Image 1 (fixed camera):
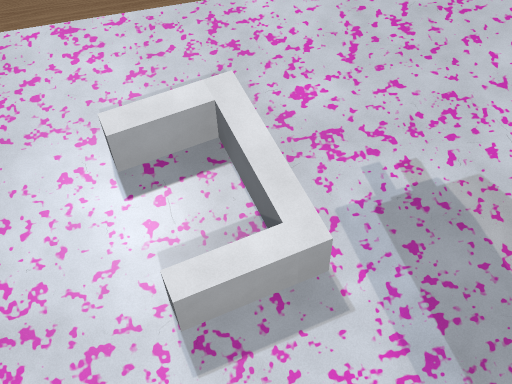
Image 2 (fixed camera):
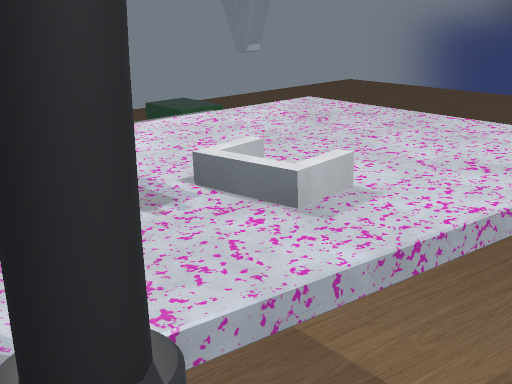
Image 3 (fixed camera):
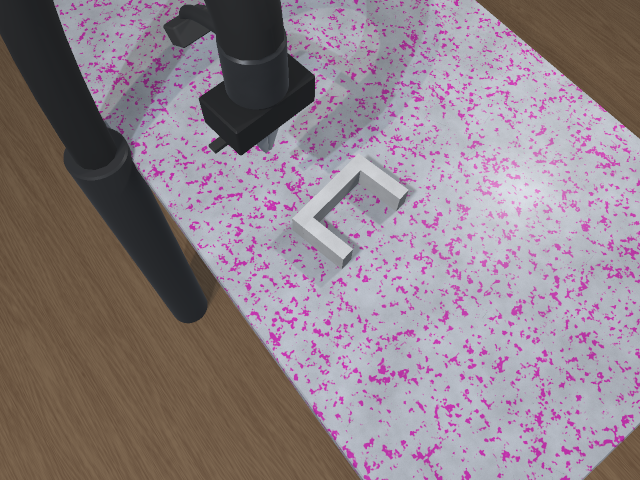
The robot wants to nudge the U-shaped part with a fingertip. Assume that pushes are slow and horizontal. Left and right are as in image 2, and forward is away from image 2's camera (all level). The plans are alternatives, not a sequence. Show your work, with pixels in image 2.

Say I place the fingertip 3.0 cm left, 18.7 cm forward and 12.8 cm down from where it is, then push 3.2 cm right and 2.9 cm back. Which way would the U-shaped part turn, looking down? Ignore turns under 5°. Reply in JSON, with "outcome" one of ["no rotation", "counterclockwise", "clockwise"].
Center of mass: (263, 171)
Path: (227, 156) to (256, 161)
Looking along the push, its line passes 3.9 cm left of the center of mass.
Pushing on the left turns it clockwise.
Answer: {"outcome": "clockwise"}

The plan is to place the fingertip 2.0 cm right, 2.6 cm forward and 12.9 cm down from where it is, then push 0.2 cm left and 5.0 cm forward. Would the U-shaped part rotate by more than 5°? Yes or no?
Center of mass: (263, 171)
Path: (277, 198) to (274, 183)
Looking along the push, its line passes 0.9 cm right of the center of mass.
Pushing on the right turns it counterclockwise.
Answer: Yes

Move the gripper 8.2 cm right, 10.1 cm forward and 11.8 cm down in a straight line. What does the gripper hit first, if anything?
Path of the gripper's tip: (247, 51) to (336, 162)
Height above the table: 14.1 cm to 2.3 cm
After 15.9 cm, a finger hits the U-shaped part at (333, 152).
Answer: The U-shaped part

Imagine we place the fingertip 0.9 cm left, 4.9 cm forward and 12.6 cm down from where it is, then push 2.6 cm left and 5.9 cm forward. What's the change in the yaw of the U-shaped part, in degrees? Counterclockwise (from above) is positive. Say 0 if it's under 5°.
Center of mass: (263, 171)
Path: (244, 188) to (219, 172)
Looking along the push, its line passes 3.6 cm left of the center of mass.
Pushing on the left turns it clockwise.
Answer: -11

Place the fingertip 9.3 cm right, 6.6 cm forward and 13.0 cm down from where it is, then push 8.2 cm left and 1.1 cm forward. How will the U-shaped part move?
Center of mass: (263, 171)
Path: (353, 183) to (266, 183)
Looking along the push, its line passes 2.1 cm left of the center of mass.
Pushing on the left turns it clockwise.
Answer: It slides, and turns clockwise by about 10° (seen from above).

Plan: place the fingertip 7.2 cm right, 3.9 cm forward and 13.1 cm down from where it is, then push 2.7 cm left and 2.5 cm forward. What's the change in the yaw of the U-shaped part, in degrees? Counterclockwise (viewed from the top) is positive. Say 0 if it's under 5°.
Center of mass: (263, 171)
Path: (334, 193) to (302, 186)
Looking along the push, its line passes 0.1 cm left of the center of mass.
That leaves almost no lever to turn it.
Answer: 0

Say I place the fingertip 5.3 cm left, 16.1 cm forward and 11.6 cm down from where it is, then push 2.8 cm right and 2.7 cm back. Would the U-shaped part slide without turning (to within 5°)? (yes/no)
Center of mass: (263, 171)
Path: (205, 152) to (230, 157)
Looking along the push, its line passes 0.2 cm left of the center of mass.
That leaves almost no lever to turn it.
Answer: yes
